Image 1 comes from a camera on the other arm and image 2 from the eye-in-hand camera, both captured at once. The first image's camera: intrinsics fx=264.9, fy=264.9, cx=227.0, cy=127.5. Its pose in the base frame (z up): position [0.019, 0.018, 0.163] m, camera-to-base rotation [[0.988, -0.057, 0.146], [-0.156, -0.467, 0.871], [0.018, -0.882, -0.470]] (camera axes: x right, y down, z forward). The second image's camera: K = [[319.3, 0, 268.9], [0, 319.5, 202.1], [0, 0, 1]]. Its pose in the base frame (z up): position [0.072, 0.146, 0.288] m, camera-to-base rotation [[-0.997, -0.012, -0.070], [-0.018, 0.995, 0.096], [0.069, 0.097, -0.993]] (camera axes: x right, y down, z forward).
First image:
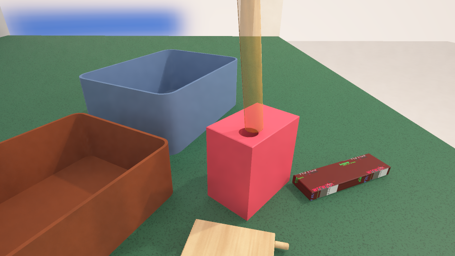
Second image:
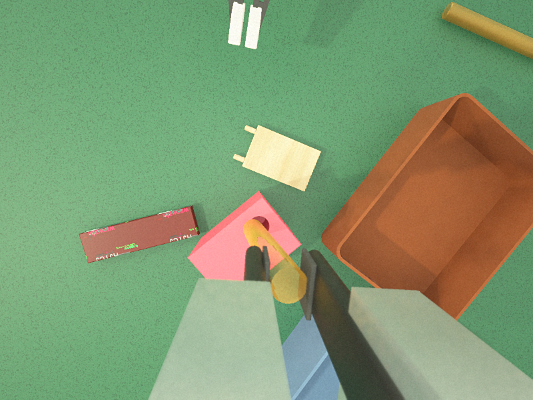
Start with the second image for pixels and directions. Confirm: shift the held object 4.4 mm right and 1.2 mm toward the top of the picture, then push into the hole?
No. Tilt the held object's rear end 6° left, pivoting on its tip. Then make that move, and guide it straight in.
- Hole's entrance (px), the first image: (248, 132)
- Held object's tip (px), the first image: (254, 129)
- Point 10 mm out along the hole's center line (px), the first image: (249, 120)
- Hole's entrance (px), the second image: (259, 226)
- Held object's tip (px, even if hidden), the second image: (252, 228)
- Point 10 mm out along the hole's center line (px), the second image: (259, 229)
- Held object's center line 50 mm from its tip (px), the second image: (263, 246)
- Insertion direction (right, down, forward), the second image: [-0.07, -0.10, 0.99]
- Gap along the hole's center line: 1.8 mm
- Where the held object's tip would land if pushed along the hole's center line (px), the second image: (252, 228)
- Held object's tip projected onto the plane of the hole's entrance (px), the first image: (254, 131)
